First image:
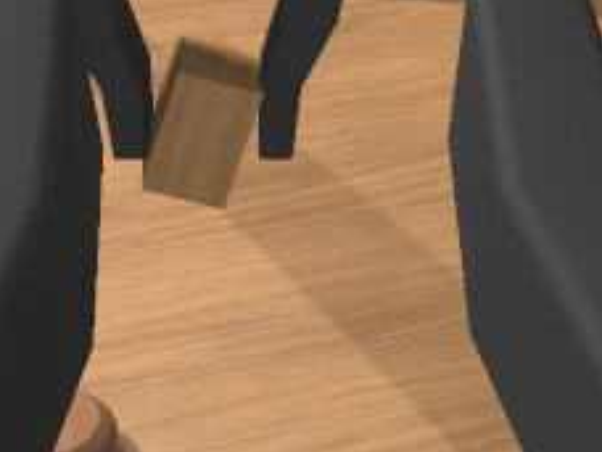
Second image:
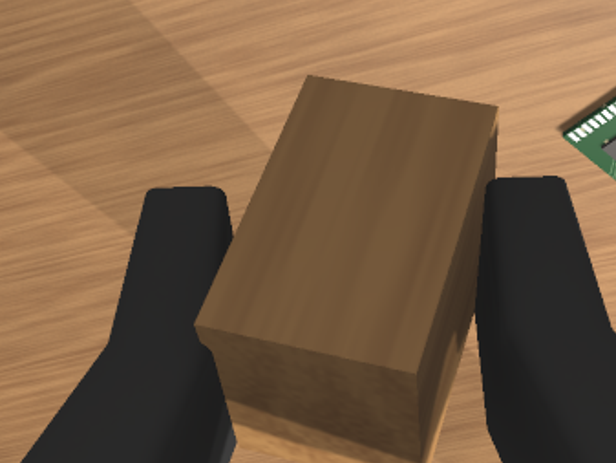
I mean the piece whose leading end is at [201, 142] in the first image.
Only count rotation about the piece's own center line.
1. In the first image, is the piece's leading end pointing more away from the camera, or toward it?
toward
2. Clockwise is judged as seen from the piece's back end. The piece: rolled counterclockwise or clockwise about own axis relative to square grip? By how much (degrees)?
counterclockwise, 18.3°
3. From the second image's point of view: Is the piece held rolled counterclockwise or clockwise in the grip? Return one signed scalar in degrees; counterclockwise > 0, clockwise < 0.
-18.3
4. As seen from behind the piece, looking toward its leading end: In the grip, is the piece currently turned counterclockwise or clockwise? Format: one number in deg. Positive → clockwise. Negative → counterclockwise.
-18.3
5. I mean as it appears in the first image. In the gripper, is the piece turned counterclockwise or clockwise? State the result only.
clockwise
